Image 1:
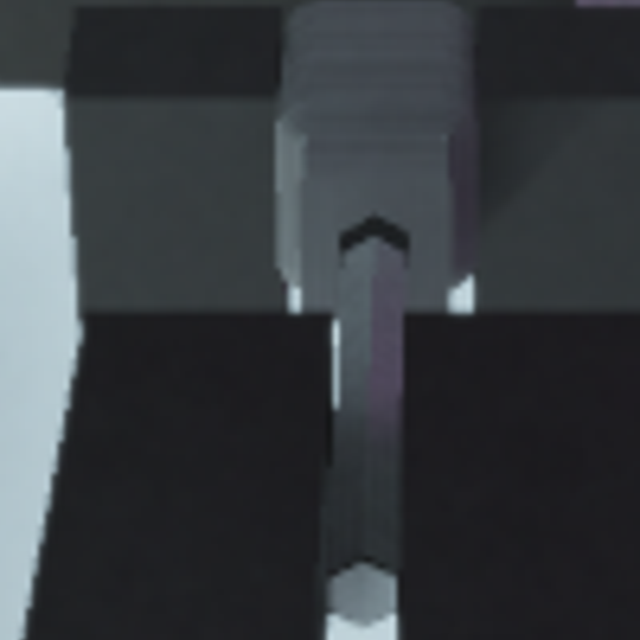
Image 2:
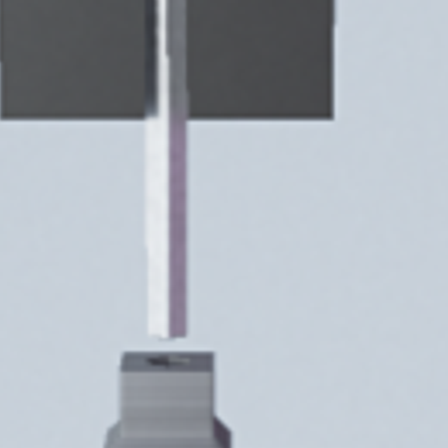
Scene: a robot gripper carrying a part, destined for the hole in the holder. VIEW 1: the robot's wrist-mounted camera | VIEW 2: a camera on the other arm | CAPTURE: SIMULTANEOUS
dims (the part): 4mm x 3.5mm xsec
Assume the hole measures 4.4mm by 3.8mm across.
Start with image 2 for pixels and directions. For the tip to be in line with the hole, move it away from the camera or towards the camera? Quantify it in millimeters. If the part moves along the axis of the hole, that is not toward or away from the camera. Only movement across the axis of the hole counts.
0 mm

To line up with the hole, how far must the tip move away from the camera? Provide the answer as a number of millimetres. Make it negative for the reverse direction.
0
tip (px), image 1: [374, 268]
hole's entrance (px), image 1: [375, 251]
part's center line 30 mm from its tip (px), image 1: [365, 537]
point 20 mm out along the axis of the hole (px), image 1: [369, 418]
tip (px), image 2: [168, 335]
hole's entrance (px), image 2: [168, 361]
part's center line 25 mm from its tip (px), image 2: [166, 43]
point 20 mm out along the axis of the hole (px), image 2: [167, 130]
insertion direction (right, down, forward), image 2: [0.00, 0.97, 0.26]
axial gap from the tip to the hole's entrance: 2 mm
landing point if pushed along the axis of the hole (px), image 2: [168, 361]
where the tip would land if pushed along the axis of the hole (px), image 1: [375, 251]
